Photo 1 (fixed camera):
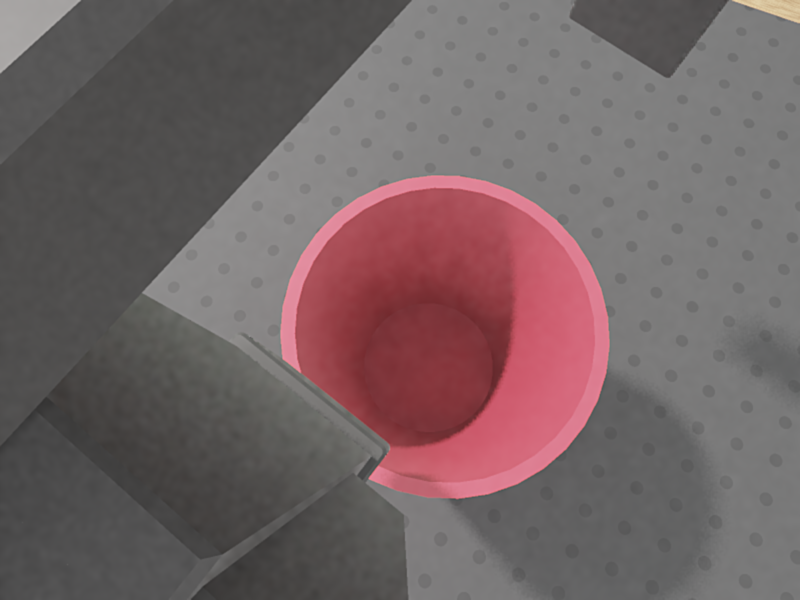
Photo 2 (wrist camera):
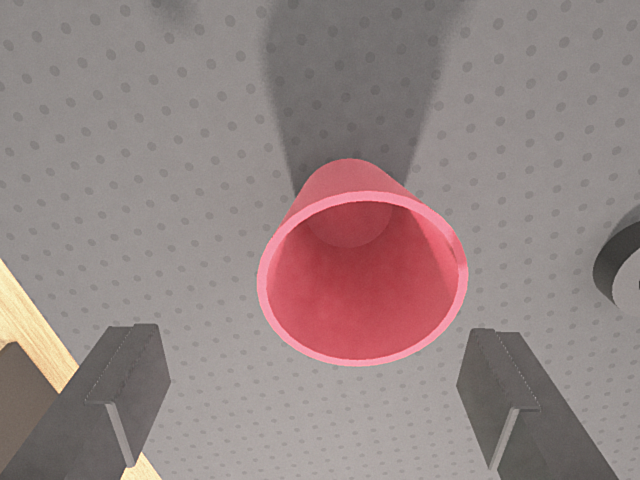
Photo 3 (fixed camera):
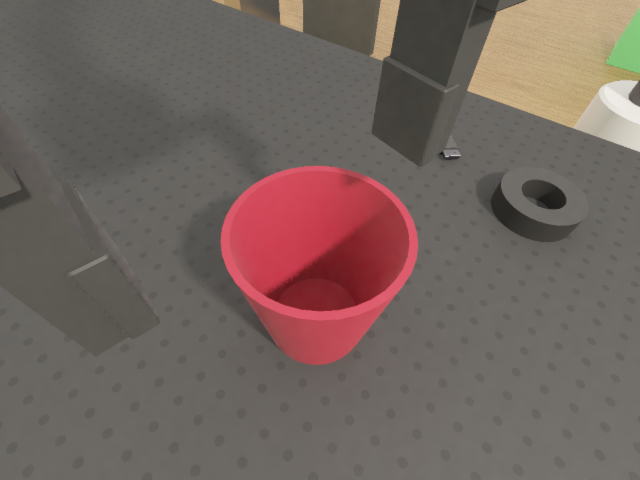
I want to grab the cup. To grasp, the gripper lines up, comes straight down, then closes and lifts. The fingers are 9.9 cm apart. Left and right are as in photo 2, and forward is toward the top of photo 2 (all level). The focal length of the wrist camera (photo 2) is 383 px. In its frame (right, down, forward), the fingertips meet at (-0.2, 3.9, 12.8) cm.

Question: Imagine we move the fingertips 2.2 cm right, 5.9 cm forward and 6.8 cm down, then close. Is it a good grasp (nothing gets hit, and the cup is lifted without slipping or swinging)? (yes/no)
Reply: no

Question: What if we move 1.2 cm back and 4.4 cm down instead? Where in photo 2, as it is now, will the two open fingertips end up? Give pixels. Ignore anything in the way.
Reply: (205, 301) and (425, 305)

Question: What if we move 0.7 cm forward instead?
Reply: (161, 338) and (465, 342)

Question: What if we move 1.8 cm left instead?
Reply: (112, 354) and (409, 358)

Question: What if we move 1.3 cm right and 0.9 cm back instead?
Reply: (209, 373) and (496, 377)
